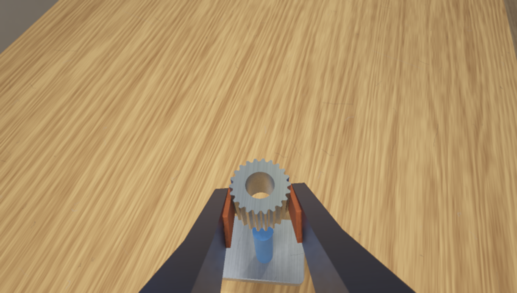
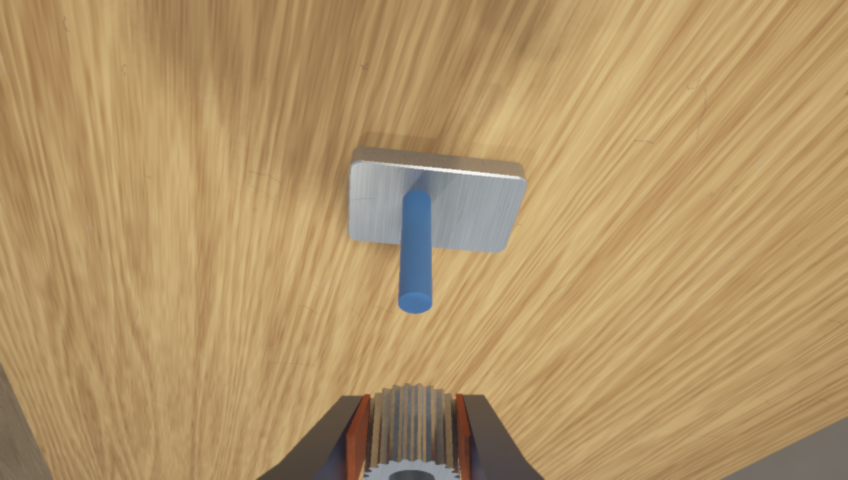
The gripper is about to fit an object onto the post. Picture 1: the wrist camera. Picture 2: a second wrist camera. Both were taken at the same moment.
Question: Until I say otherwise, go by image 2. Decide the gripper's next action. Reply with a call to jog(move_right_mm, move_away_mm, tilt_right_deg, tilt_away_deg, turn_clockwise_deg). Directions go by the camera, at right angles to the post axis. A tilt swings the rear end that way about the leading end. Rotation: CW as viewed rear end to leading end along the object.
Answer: jog(0.1, 0.0, 0, 0, 0)
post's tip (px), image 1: [262, 230]
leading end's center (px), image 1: [261, 204]
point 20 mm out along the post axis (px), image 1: [261, 218]
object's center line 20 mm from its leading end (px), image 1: [260, 187]
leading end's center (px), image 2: [413, 405]
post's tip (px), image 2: [415, 303]
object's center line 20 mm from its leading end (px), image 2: [411, 470]
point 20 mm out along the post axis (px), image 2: [414, 349]
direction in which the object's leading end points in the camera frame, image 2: [0.00, -0.71, 0.71]
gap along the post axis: 40.4 mm
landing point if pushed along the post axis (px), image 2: [414, 303]
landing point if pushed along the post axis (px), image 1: [262, 230]
